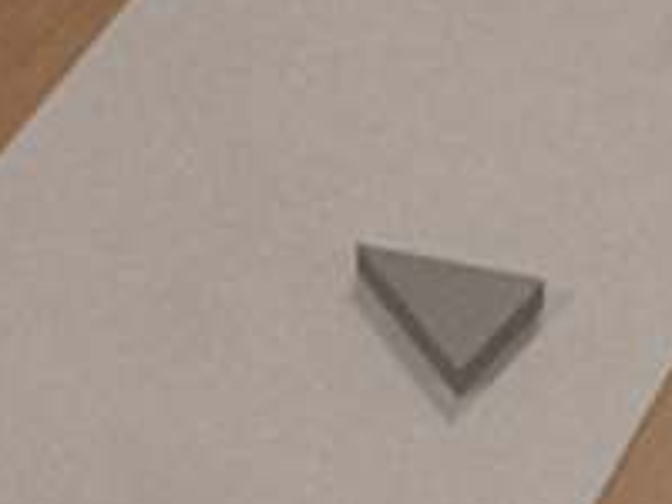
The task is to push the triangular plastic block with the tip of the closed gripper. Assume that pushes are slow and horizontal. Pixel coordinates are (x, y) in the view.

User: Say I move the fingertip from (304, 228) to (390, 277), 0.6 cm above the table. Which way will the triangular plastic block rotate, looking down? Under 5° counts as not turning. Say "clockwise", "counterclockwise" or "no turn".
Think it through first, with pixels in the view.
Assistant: In the view, it goes mostly right.
The center of mass is at (452, 310).
The push's line passes through the center of mass.
Pushing right, through the center of mass, slides it with almost no turn.
Answer: no turn
